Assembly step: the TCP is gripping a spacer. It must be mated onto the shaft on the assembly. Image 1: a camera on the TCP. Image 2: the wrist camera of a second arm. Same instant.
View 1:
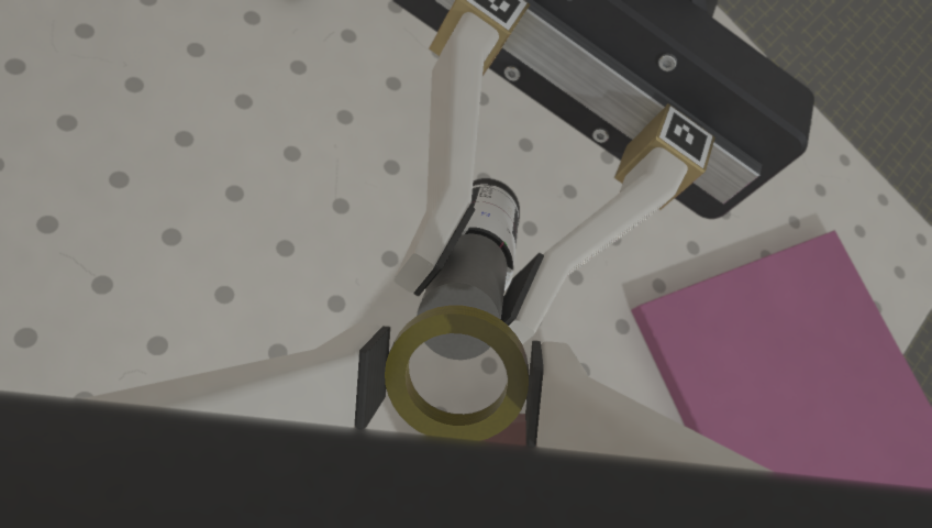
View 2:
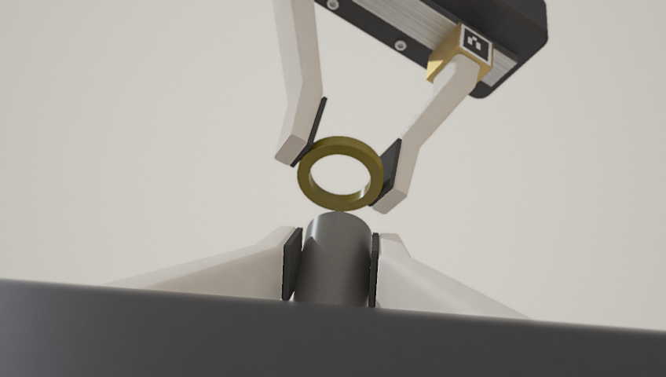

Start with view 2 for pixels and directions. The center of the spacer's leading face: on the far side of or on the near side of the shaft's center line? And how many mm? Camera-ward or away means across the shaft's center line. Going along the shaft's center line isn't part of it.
near side, 1.4 mm
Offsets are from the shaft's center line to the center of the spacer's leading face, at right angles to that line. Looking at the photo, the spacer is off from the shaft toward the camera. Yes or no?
Yes
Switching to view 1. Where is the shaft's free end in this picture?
(458, 322)
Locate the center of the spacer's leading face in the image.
(458, 369)
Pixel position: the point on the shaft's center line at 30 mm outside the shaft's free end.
(439, 393)
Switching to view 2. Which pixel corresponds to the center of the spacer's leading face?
(339, 179)
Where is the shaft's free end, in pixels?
(339, 236)
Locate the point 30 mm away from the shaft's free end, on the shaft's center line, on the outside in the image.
(347, 167)
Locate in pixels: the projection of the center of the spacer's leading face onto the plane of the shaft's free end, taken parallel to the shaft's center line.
(332, 231)
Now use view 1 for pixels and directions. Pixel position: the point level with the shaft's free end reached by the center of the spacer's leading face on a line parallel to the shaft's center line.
(469, 321)
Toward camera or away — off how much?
0.8 mm toward the camera.
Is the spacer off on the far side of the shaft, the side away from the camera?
No
